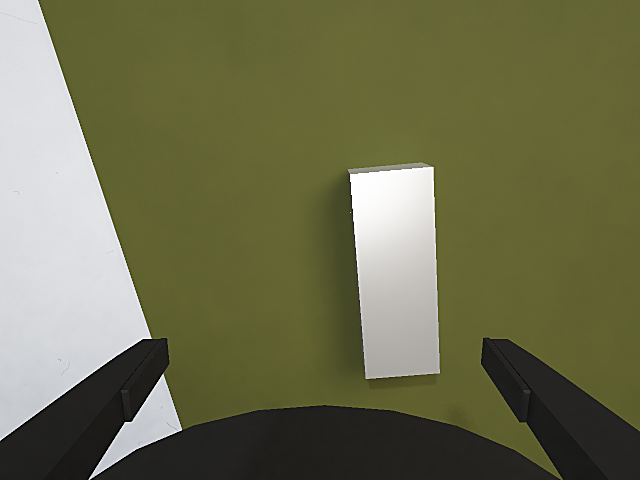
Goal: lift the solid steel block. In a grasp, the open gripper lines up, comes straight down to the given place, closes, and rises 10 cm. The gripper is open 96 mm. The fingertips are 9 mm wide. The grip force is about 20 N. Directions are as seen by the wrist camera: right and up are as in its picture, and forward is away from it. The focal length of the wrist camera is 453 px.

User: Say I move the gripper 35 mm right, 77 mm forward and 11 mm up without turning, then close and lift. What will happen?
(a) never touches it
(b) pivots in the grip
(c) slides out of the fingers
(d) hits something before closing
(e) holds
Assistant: a

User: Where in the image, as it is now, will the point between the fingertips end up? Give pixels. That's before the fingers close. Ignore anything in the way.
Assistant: (395, 287)
